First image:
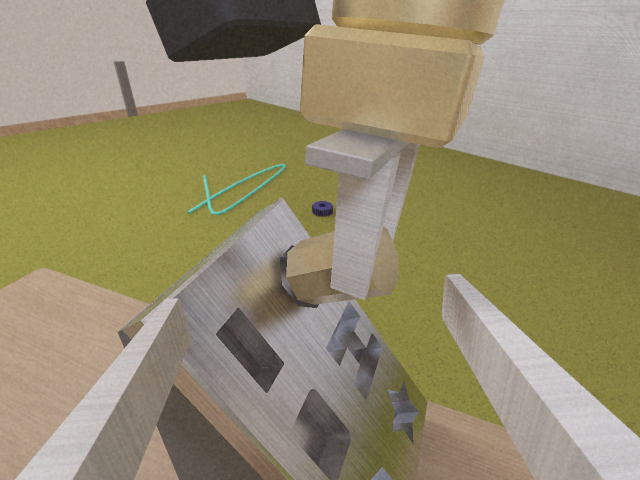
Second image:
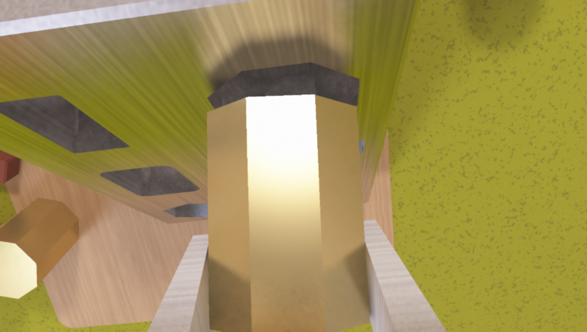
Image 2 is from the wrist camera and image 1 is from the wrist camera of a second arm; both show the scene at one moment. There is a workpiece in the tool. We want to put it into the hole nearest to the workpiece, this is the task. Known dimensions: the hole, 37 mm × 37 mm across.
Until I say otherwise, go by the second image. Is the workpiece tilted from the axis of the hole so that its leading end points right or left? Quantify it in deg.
Right, 3 degrees
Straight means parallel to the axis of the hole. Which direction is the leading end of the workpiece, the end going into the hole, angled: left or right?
right
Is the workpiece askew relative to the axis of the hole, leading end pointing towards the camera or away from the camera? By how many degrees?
Towards, 8 degrees
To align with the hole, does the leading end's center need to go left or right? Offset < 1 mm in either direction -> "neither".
Right
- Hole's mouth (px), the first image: x=304, y=276
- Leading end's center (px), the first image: x=307, y=272
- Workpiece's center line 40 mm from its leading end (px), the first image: x=367, y=259
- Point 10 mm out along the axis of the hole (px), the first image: x=316, y=271
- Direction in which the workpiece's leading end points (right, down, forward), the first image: [-0.79, 0.21, 0.58]
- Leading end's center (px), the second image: x=282, y=117
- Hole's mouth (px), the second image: x=286, y=101
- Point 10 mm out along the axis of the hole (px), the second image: x=289, y=138
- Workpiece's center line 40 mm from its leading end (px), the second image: x=288, y=282
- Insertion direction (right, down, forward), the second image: [-0.09, -0.95, 0.29]
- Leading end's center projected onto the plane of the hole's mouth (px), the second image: x=281, y=99
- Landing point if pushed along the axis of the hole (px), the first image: x=301, y=275
